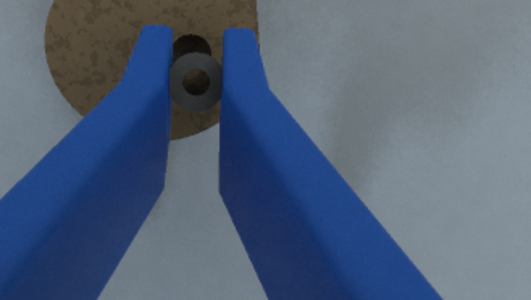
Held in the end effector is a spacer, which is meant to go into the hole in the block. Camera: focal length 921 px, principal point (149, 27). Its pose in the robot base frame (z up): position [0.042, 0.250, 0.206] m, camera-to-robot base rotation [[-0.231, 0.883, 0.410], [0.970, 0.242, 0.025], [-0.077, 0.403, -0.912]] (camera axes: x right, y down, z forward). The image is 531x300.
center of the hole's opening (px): (191, 52)
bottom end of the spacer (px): (188, 67)
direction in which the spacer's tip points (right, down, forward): [-0.01, -0.06, 1.00]
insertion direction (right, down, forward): [0.08, -0.40, 0.91]
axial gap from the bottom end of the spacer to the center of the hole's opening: 5.7 mm
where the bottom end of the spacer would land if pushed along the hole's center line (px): (189, 55)
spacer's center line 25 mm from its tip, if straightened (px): (183, 125)

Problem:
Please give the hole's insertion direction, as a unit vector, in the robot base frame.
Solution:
[0.00, 0.00, -1.00]

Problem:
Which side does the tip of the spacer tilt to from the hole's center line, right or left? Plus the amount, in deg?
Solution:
left, 3°

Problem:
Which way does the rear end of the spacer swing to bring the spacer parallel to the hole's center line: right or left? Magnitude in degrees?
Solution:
left, 3°

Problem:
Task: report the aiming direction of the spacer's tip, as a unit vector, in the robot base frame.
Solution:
[0.36, 0.00, -0.93]

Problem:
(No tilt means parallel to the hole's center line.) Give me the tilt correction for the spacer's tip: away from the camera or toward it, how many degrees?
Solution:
Toward the camera, 21°

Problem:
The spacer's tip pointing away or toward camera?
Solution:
away

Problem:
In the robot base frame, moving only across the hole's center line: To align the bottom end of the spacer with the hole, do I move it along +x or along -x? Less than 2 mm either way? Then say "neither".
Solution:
neither
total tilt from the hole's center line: 21°
